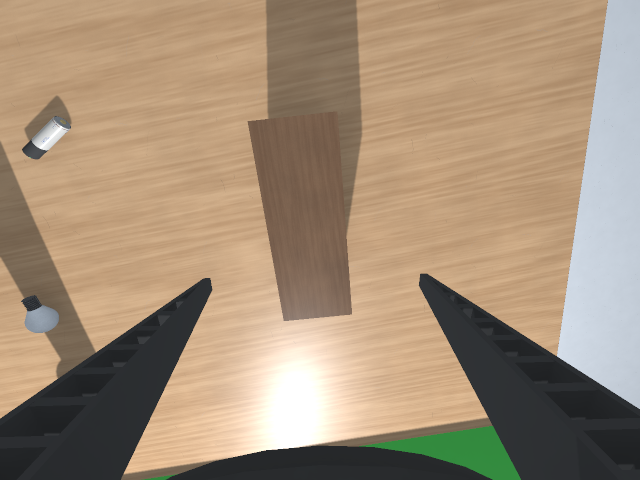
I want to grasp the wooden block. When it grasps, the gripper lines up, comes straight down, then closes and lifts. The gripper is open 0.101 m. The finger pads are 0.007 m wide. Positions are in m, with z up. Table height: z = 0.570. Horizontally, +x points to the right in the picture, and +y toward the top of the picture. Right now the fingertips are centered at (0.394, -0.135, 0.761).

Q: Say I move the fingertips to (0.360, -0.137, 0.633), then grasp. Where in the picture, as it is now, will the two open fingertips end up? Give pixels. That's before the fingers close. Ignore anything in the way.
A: (219, 213) and (331, 211)

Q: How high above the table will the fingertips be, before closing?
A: 0.063 m

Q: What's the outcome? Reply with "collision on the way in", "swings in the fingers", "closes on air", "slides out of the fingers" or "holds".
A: collision on the way in

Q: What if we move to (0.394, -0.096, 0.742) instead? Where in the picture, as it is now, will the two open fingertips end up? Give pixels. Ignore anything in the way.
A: (213, 194) and (416, 190)

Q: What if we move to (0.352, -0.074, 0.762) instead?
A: (82, 153) and (336, 149)
